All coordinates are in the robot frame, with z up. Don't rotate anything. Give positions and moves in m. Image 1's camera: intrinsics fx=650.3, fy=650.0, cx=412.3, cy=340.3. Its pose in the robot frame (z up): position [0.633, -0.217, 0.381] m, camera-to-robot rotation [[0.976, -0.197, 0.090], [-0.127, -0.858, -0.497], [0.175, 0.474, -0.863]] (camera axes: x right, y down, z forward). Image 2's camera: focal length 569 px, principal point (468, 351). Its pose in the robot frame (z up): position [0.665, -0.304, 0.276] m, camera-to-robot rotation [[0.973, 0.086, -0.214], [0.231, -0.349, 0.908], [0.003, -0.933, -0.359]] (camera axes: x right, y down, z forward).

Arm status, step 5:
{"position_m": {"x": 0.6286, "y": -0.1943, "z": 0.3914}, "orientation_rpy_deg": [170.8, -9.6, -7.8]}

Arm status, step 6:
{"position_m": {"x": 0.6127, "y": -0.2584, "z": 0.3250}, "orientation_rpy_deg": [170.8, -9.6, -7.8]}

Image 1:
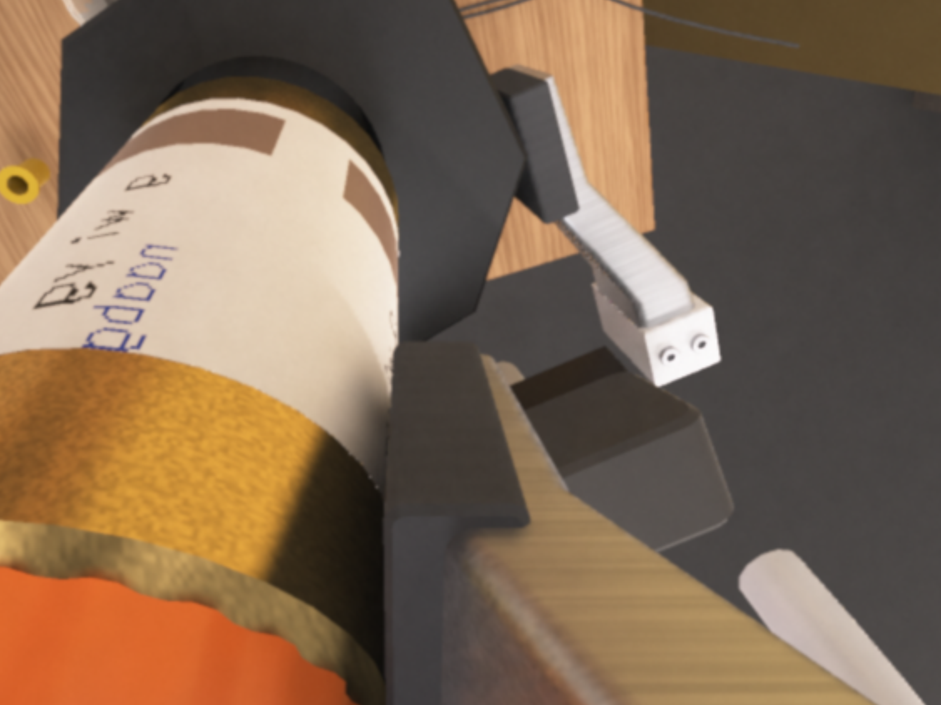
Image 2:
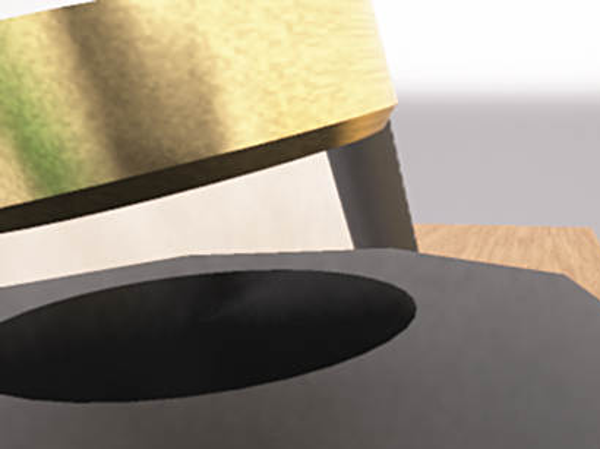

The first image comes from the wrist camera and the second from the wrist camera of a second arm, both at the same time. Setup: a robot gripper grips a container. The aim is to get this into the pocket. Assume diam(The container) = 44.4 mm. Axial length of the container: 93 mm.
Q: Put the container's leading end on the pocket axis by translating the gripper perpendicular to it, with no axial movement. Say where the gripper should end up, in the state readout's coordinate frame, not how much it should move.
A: {"x": 0.6124, "y": -0.2588, "z": 0.3250}

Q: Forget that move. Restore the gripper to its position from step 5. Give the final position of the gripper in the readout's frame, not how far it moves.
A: {"x": 0.6286, "y": -0.1943, "z": 0.3914}

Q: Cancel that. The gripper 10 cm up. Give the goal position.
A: {"x": 0.6127, "y": -0.2584, "z": 0.4250}
